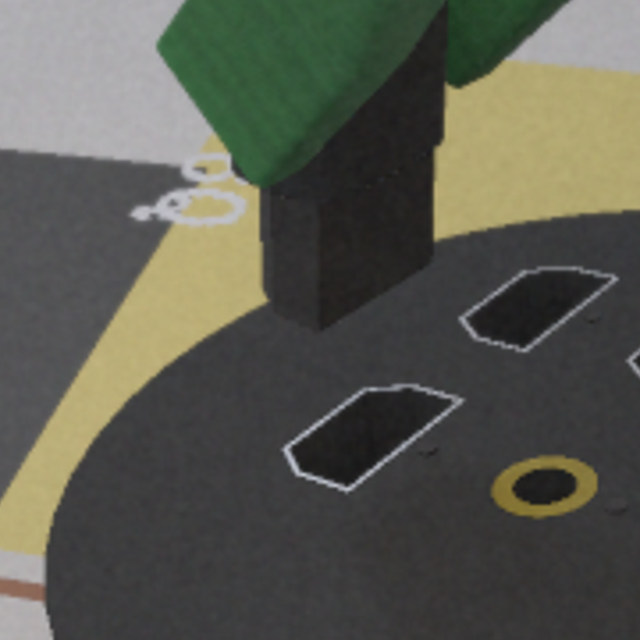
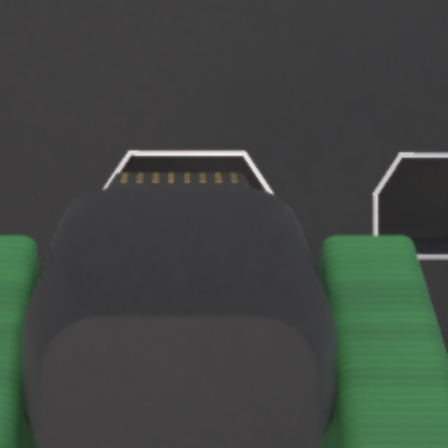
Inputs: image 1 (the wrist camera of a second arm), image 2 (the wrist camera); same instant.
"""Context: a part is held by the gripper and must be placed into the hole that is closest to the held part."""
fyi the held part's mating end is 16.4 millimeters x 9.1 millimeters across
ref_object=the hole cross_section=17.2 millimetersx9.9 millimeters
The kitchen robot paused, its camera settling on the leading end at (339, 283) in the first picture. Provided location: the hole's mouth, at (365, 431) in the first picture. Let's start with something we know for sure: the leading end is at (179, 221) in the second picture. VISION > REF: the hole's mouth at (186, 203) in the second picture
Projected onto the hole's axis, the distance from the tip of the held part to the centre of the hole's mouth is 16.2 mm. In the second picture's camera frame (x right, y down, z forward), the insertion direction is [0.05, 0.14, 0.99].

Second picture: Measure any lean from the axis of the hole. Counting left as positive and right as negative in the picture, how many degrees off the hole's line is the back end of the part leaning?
-3°
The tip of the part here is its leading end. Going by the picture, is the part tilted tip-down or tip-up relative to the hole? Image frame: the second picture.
tip-up
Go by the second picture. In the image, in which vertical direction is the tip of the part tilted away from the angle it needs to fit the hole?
Up
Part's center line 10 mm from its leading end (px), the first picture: (339, 186)
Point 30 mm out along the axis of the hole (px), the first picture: (318, 146)
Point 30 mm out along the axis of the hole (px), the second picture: (171, 243)
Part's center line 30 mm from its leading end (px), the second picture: (179, 342)
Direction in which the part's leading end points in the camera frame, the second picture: [0.00, -0.01, 1.00]
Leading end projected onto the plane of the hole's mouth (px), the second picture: (186, 203)
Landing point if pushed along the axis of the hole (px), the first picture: (365, 431)
